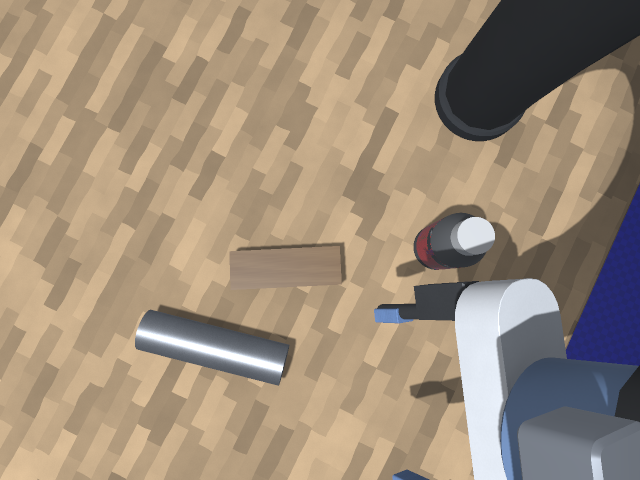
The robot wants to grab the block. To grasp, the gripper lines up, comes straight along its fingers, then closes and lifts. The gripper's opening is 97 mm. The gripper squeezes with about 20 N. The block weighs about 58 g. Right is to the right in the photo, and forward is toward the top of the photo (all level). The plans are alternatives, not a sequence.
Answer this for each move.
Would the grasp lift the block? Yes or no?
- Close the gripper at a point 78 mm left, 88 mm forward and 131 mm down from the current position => Yes
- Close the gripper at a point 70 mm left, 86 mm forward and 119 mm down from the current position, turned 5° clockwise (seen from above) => No
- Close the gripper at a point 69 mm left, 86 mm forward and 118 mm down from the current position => No
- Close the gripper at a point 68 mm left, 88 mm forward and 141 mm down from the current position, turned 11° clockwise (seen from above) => Yes
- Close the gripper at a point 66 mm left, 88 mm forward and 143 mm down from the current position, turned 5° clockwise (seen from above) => Yes
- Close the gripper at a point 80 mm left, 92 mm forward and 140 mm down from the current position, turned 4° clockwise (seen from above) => Yes
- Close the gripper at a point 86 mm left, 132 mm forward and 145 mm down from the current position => No
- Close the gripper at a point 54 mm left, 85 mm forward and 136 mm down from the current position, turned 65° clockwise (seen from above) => No
